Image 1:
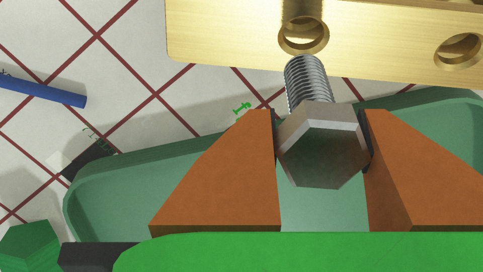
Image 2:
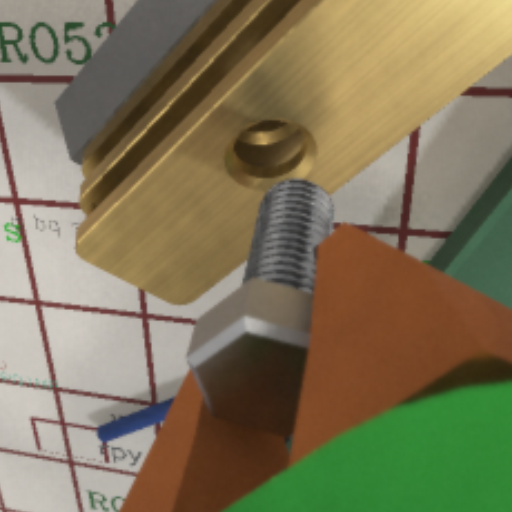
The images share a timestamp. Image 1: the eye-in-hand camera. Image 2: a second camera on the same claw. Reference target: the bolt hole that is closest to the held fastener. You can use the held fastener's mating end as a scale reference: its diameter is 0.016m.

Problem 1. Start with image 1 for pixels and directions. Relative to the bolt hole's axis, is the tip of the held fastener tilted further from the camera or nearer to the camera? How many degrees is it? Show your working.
If it were straight, the held fastener would be seen about 44° from end-on
It's seen about 29° from end-on
Its rear end leans 44 - 29 = 15° nearer to the camera, so its tip points further from the camera
Answer: Further, 15°
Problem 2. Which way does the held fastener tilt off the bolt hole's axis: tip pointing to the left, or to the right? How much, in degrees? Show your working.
Tip at [303, 71]
50 mm back along its center line: [322, 150]
If it were straight, that would be at [312, 181]
The difference has a component of 12.5 px to the right
At about 3.31 px/mm, that's 12.5 / 3.31 = 3.8 mm
Its rear end leans asin(3.8 / 50) = 4° that way, so its tip points to the left
Answer: Left, 4°
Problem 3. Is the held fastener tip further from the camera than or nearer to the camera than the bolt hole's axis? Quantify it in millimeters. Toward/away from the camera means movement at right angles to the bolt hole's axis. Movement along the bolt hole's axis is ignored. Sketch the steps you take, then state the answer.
Image 1: tip at [303, 71], bolt hole at [303, 37]
Image 2: tip at [297, 208], bolt hole at [270, 156]
Let g be the gap along the axis, d the offset away from image 1's camera, and s the offset to the right in image 1
s ≈ -1.1 mm
In image 1 it looks 12.8 mm out along the axis: 0.64 g + 0.77 d = 12.8
In image 2 it looks 4.2 mm across the axis (right is positive): 0.82 d + 0.57 s = 4.2
Solving: g = 12.9 mm, d = 5.9 mm
Answer: Further, 5.9 mm
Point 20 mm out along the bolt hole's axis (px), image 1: [306, 72]
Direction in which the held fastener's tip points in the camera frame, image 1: [0.00, -0.59, 0.81]
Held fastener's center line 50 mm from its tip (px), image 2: [270, 370]
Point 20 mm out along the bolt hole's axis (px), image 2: [278, 220]
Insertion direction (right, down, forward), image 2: [0.00, -0.80, 0.60]
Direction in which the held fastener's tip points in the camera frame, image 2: [0.22, -0.66, 0.72]
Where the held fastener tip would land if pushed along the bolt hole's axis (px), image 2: [290, 167]
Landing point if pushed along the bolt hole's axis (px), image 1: [301, 48]
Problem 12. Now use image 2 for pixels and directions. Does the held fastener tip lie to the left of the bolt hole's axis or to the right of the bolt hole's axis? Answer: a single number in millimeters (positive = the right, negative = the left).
4.1
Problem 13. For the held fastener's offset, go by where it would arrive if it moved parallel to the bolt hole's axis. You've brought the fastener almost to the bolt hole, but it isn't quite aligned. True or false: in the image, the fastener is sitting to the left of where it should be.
False
